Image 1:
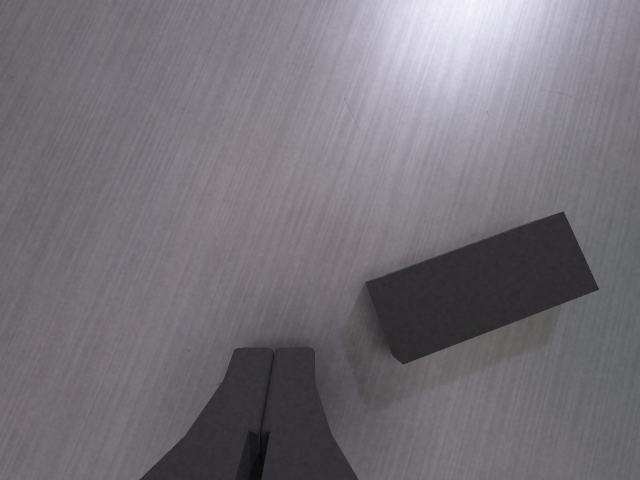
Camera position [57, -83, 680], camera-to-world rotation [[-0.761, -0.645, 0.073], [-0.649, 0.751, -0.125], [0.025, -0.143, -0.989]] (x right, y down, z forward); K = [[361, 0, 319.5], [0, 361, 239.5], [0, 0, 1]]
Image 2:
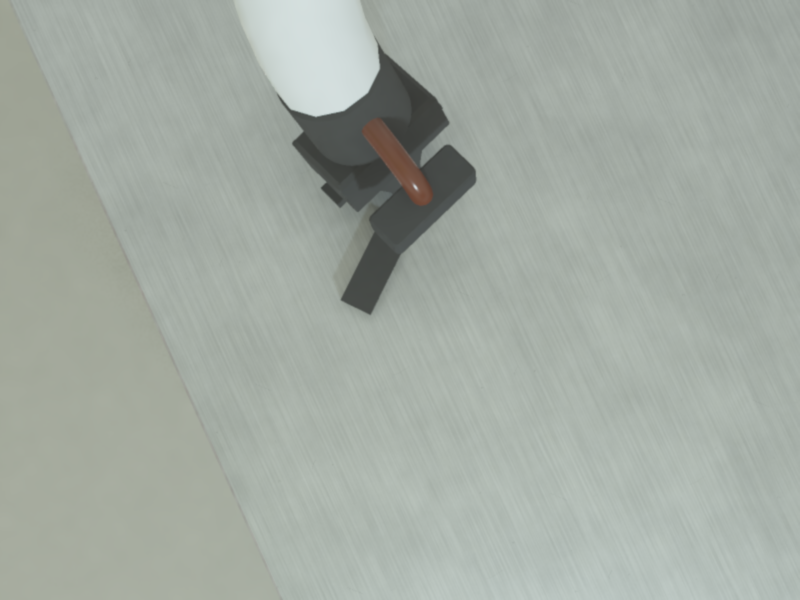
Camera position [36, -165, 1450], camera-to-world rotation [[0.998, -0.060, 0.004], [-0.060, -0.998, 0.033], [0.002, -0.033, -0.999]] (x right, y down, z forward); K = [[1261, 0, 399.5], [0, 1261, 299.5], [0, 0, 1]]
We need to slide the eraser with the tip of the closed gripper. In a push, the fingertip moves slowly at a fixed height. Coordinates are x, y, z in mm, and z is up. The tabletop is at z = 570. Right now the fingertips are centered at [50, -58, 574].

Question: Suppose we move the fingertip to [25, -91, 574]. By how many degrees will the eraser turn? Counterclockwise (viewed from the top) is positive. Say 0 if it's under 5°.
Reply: 9

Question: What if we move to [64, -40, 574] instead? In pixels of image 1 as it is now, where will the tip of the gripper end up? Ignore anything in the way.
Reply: [193, 394]

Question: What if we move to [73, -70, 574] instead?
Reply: [239, 290]

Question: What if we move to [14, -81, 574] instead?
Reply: [424, 397]

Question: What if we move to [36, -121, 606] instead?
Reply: [505, 218]
